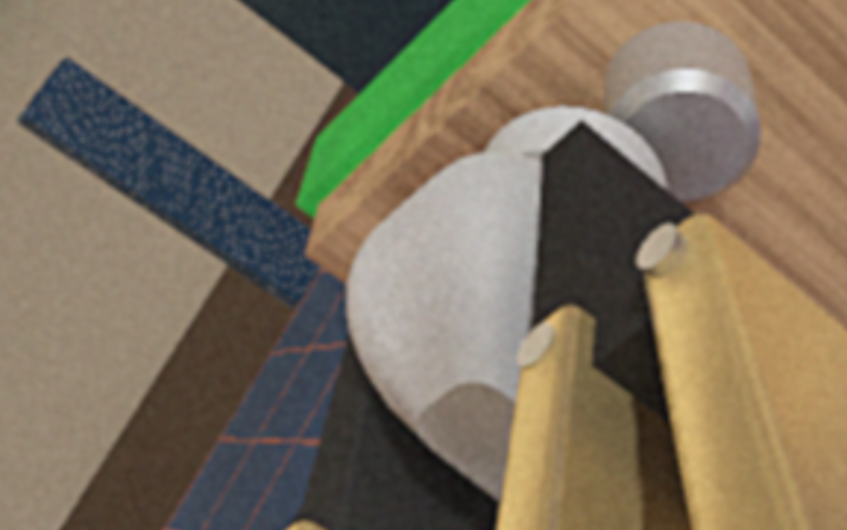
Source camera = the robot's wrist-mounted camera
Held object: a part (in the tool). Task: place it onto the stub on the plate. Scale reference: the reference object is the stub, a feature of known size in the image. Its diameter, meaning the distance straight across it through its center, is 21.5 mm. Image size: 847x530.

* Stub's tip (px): [683, 146]
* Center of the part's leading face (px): [572, 191]
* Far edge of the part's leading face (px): [576, 269]
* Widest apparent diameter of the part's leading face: 191 px
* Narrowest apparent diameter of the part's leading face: 160 px
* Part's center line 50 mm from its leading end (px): [505, 434]
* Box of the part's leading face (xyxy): [478, 106, 667, 269]
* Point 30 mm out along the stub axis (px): [696, 281]
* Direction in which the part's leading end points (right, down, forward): [0.13, -0.57, 0.81]
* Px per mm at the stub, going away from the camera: 6.3
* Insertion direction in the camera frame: [0.00, -0.60, 0.80]
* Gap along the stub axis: 1.9 mm
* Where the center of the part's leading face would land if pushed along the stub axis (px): [572, 183]
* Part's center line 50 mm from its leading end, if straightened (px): [566, 449]
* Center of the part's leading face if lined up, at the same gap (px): [684, 154]
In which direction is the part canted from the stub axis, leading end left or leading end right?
Right
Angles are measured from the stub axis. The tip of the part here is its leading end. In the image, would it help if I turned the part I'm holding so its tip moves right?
No
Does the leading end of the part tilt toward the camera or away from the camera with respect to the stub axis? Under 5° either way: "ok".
ok
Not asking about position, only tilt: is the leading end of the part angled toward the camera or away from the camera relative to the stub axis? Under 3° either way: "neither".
neither
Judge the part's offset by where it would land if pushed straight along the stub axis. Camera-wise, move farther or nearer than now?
Nearer
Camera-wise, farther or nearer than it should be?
Farther
